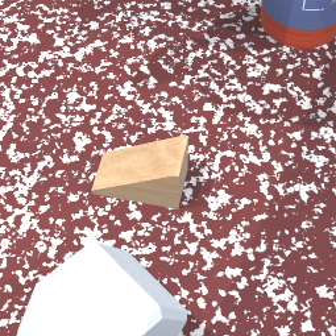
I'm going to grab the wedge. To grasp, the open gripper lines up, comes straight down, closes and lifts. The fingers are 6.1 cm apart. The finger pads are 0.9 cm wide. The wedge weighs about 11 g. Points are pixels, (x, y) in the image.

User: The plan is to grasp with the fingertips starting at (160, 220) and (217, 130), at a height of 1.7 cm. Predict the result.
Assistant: It slips out as the fingers close.
